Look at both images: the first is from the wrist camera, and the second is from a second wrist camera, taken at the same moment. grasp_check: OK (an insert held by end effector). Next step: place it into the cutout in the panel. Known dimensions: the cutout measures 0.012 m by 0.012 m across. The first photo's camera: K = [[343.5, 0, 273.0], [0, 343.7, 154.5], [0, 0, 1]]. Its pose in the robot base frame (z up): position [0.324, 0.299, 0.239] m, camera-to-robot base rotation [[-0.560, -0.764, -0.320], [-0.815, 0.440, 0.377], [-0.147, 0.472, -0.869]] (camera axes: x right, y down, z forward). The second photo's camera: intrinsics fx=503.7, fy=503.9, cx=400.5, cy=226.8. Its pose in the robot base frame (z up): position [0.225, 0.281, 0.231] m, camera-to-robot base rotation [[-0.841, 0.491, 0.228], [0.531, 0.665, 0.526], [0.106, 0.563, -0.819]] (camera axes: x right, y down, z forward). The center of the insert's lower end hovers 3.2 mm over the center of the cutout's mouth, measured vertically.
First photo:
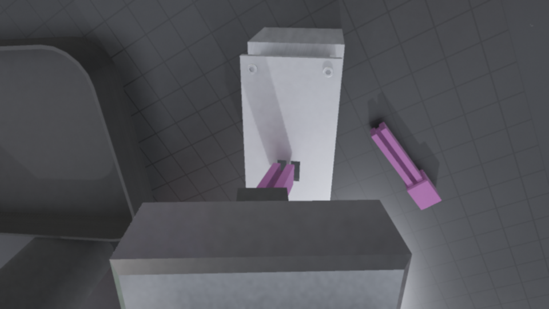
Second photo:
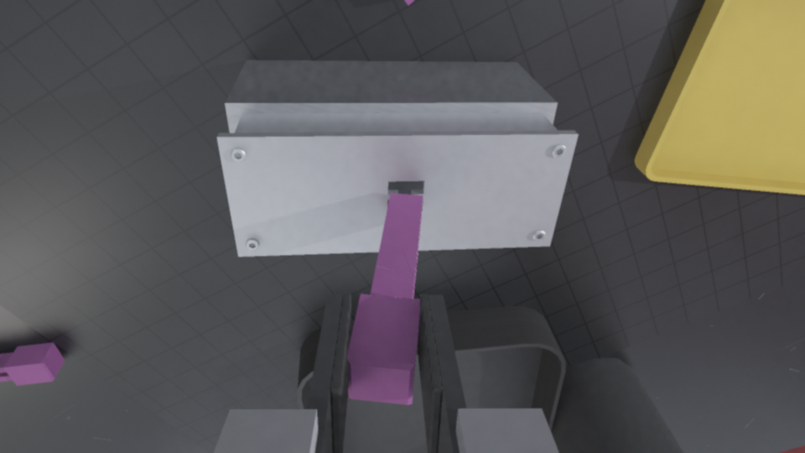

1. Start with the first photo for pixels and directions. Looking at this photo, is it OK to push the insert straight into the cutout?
Not yet. Tilt the insert's tail end 6° to the right and 10° further from the camera, pivoting on its tip. Move the insert 2.0 mm to the right. Then slide it straight in.
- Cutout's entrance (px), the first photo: (288, 170)
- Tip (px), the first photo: (283, 173)
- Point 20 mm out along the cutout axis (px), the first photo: (283, 192)
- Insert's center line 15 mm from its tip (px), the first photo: (277, 184)
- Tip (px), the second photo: (406, 207)
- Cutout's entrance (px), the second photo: (405, 197)
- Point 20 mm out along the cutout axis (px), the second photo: (413, 231)
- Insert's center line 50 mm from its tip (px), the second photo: (389, 322)
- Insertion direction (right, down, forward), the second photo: [-0.11, -0.56, 0.82]
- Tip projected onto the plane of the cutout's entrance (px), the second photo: (405, 202)
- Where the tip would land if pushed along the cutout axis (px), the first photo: (284, 170)

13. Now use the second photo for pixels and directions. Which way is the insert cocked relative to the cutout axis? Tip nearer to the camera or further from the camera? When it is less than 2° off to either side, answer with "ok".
ok

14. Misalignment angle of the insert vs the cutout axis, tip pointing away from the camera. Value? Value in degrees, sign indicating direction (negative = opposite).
-1

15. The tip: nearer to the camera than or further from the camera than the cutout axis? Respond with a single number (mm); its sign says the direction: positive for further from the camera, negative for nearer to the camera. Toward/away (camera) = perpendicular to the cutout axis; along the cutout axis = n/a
1.9

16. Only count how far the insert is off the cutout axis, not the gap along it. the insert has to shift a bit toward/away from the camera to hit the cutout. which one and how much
toward, 1.9 mm
